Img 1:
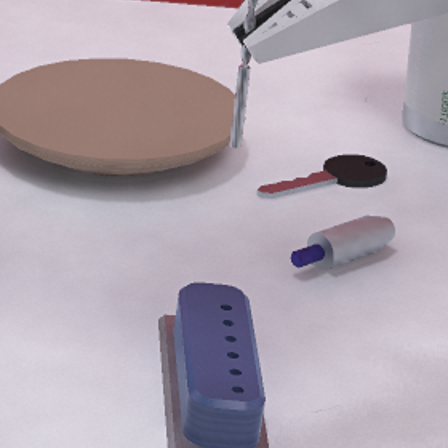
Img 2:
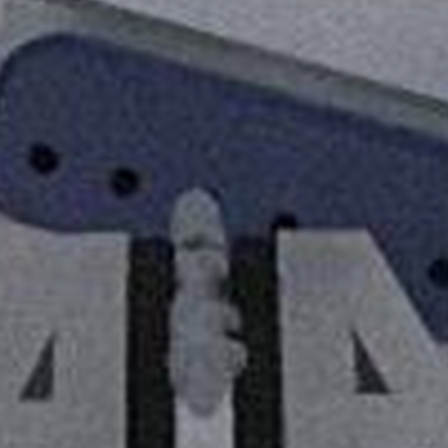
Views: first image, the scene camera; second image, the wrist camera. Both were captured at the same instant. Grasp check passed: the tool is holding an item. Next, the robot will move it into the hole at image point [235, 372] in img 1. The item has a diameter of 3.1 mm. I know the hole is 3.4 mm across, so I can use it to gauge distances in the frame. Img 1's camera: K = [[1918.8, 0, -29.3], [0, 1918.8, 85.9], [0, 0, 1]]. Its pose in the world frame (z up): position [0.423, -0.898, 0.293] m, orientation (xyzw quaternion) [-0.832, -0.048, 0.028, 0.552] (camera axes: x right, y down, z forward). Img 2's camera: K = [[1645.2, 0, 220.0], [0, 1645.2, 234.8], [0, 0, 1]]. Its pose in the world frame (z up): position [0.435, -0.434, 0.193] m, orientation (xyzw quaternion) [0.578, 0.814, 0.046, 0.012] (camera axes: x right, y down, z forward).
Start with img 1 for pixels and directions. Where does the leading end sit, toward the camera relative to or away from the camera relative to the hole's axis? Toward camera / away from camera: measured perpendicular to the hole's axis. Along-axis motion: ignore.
Away
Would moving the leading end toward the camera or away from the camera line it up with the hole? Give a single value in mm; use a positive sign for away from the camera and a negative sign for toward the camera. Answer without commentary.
-5
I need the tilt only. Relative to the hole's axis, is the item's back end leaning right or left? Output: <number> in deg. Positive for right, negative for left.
-1
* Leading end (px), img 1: (235, 146)
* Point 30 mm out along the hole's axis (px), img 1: (249, 276)
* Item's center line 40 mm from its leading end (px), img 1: (251, 5)
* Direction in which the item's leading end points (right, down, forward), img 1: [-0.05, 0.92, 0.39]
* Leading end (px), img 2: (196, 212)
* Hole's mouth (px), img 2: (124, 182)
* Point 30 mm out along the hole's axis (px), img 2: (109, 224)
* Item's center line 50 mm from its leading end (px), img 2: (209, 372)
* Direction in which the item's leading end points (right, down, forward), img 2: [-0.02, -0.14, 0.99]
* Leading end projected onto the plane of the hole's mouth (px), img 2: (196, 124)
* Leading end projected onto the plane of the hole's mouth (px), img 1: (204, 358)
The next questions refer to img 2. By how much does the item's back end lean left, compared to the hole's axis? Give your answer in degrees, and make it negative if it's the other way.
-1
